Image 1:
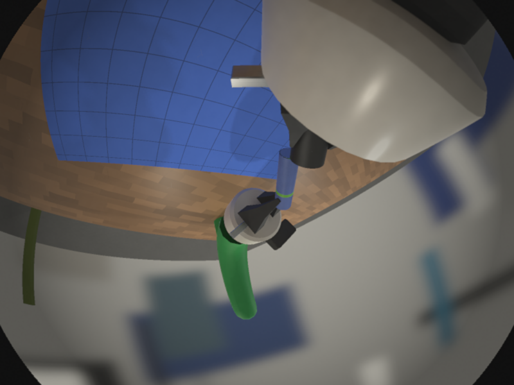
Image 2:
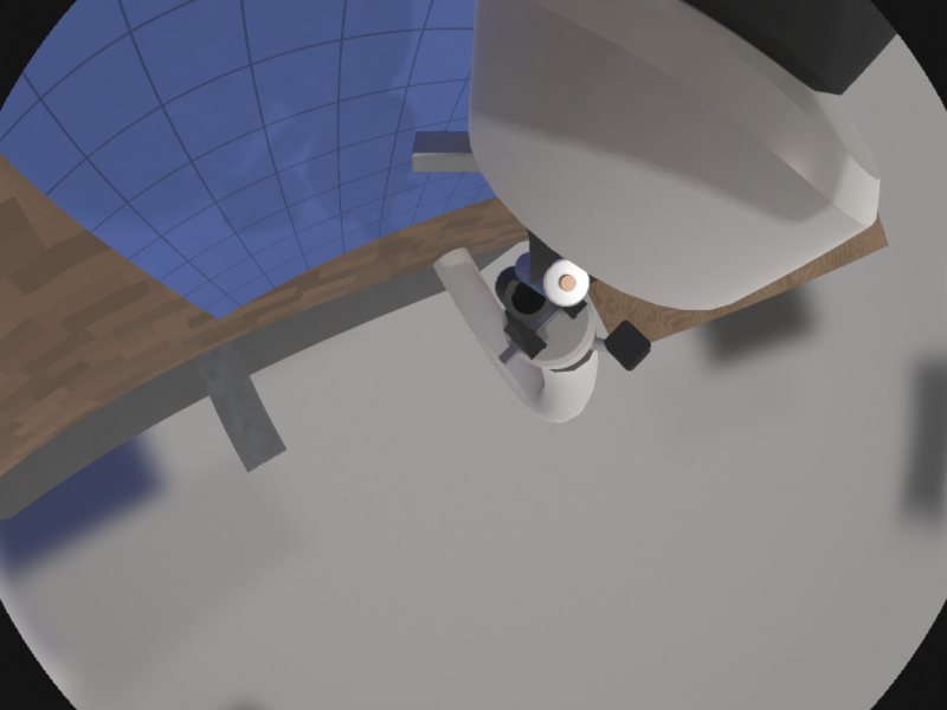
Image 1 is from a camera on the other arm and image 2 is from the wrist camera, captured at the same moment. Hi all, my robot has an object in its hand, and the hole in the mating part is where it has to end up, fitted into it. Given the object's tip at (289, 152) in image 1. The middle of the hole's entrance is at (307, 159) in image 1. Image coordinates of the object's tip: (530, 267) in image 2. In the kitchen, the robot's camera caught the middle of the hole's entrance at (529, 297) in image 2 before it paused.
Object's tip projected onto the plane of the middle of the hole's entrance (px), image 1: (289, 152)
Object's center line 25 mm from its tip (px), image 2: (541, 272)
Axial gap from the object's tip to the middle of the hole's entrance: 0.8 mm
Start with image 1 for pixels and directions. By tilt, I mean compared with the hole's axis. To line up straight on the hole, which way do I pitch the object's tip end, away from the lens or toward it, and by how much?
Away from the lens, 5°
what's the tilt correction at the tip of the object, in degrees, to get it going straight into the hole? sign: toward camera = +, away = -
-5°
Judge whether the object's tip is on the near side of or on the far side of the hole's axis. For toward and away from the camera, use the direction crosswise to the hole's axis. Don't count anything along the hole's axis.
Far side
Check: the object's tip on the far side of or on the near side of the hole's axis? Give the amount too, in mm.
8.2 mm to the far side
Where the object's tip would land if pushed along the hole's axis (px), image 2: (530, 267)
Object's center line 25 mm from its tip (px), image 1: (286, 175)
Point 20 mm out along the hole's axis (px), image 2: (539, 306)
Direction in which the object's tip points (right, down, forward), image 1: [0.00, -0.71, -0.70]
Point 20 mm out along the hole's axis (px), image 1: (303, 179)
